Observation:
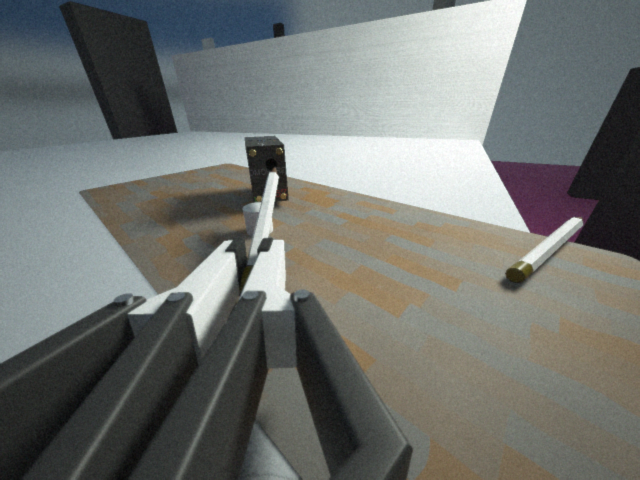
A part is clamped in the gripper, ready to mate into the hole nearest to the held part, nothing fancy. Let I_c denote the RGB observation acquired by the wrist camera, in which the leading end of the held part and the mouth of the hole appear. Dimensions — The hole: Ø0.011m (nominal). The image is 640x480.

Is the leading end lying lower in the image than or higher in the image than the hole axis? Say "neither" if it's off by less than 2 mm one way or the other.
neither
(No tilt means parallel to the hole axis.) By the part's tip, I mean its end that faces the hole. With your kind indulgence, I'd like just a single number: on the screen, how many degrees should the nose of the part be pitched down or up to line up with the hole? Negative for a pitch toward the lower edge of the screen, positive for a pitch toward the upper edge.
-12.6°
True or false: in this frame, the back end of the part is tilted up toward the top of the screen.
False
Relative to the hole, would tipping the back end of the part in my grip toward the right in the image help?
Yes
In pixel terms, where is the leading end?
[275, 167]
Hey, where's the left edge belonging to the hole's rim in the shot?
[265, 165]
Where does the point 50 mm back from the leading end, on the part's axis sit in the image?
[268, 197]
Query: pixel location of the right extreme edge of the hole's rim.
[277, 164]
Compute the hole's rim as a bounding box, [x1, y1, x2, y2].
[265, 158, 277, 170]
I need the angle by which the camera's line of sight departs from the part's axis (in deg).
25.5°
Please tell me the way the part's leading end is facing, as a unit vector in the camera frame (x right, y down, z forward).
[-0.03, -0.66, 0.75]
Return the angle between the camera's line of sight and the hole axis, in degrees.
12.1°
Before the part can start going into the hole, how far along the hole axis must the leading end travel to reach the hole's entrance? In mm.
Can't tell exactly when looking along the axis: roughly 3 to 27 mm. A side view would settle it.
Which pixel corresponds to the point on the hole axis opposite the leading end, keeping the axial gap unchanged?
[272, 167]
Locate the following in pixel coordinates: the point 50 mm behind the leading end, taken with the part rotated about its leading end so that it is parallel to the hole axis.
[282, 182]
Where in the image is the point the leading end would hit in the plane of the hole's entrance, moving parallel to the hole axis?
[273, 164]
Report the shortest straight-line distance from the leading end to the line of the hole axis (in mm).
2 mm
